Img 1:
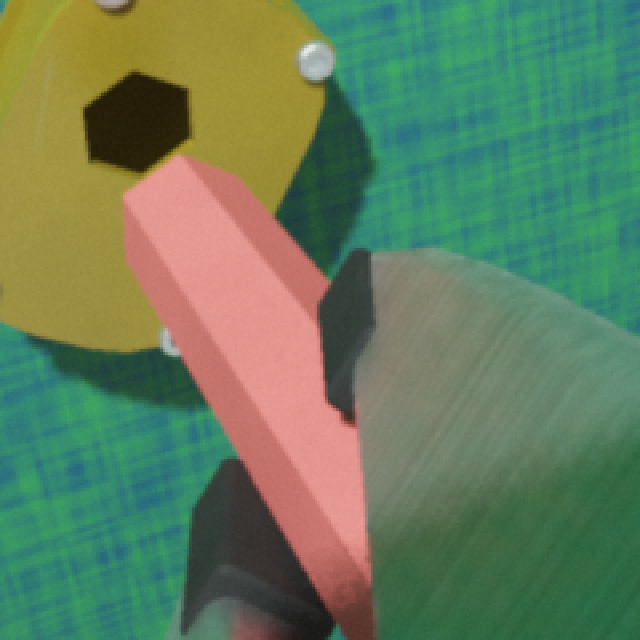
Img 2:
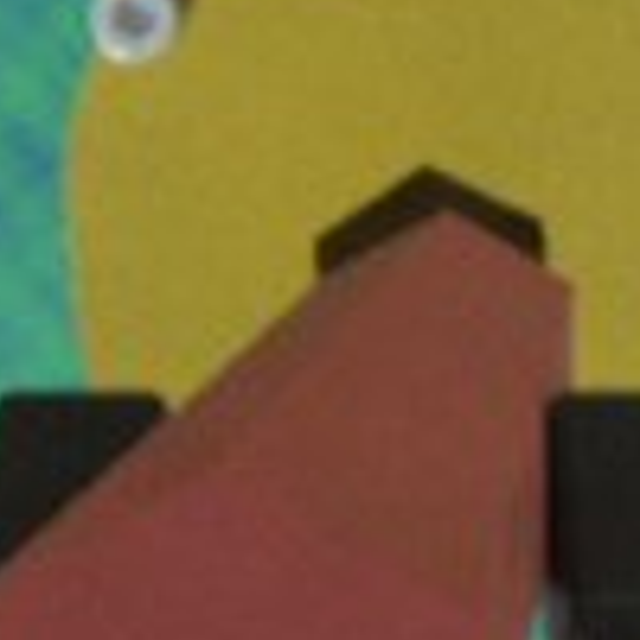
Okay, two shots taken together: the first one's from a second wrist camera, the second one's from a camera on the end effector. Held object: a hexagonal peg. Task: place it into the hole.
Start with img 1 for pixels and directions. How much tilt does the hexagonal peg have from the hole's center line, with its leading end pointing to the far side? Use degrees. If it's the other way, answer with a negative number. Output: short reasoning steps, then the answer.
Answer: If it were straight, the hexagonal peg would be seen about 33° from end-on
It's seen about 31° from end-on
Its back end leans 33 - 31 = 2° to the near side, so its leading end points to the far side
Final answer: 2

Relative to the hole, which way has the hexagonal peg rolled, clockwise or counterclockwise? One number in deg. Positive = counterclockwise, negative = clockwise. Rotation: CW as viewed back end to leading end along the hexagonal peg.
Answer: -4

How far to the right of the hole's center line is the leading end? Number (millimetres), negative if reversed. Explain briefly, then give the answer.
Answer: Leading end at (181, 217), hole at (139, 126)
Gap along the axis ≈ 24.8 mm
Pushed straight in, it lands at (140, 127)
Its miss has a component of 0.4 px right
Scale that way ≈ 7.37 px/mm
Offset = 0.4 / 7.37 = 0.1 mm
Final answer: 0.1
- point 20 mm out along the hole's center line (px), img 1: (171, 197)
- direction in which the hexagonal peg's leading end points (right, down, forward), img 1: [-0.36, -0.27, 0.89]
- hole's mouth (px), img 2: (434, 296)
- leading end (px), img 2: (445, 355)
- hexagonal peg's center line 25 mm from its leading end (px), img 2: (408, 420)
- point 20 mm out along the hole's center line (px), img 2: (442, 344)
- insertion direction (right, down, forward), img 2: [0.00, -0.14, 0.99]
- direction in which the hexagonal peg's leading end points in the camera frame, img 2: [0.10, -0.11, 0.99]
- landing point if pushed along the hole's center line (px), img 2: (434, 294)
